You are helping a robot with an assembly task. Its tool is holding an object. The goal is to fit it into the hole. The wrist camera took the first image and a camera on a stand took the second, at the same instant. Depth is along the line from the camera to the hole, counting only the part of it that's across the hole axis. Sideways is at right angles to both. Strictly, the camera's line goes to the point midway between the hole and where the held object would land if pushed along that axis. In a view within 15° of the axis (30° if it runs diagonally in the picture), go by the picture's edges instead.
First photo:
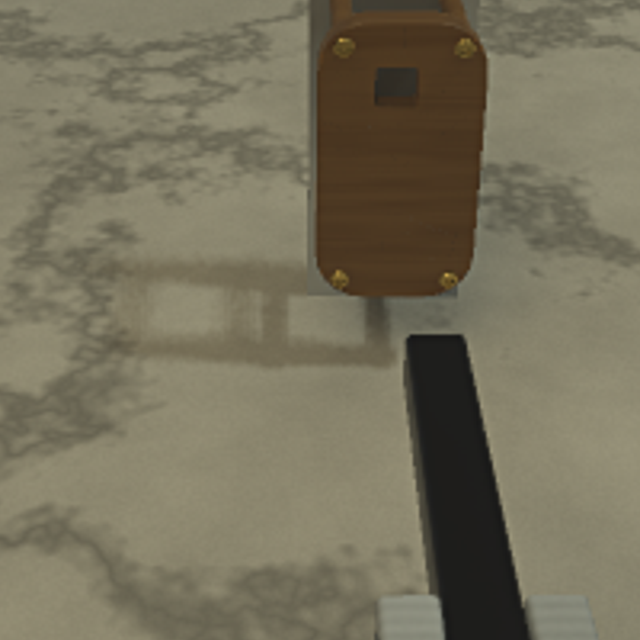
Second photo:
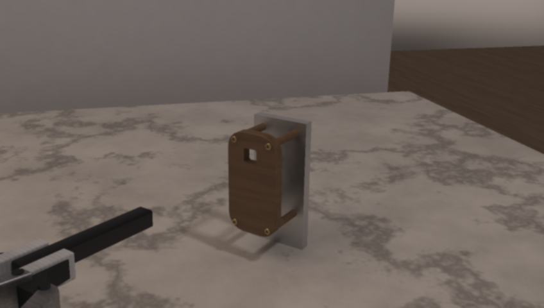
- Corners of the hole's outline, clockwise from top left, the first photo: (375, 67), (420, 67), (417, 108), (374, 108)
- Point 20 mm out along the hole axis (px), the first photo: (403, 128)
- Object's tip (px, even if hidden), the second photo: (146, 216)
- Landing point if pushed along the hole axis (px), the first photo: (395, 109)
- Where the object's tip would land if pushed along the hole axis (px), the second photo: (249, 163)
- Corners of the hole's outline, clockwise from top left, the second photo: (243, 147), (256, 150), (256, 164), (243, 162)
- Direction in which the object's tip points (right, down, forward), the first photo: [-0.03, -0.44, 0.90]
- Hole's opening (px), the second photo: (249, 156)
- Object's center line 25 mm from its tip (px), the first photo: (452, 466)

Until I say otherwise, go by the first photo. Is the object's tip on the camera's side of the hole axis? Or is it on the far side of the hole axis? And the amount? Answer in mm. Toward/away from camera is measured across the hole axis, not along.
4.8 mm to the far side

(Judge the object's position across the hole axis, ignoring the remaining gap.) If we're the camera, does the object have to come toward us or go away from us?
toward us
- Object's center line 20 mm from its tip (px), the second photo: (116, 230)
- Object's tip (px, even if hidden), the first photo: (434, 358)

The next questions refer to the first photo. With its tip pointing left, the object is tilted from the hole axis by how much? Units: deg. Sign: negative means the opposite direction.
0
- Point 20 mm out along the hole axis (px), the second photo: (230, 165)

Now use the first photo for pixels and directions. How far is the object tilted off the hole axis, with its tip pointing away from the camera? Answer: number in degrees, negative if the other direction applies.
3

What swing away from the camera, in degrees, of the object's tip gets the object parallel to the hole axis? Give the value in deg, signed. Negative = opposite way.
-3
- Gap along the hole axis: 89.4 mm
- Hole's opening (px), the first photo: (396, 87)

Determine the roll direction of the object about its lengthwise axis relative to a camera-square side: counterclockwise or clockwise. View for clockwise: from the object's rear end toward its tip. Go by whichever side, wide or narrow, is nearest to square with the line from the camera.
Clockwise

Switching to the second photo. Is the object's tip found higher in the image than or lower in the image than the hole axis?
Lower

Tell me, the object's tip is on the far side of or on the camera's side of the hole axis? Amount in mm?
2.8 mm to the far side
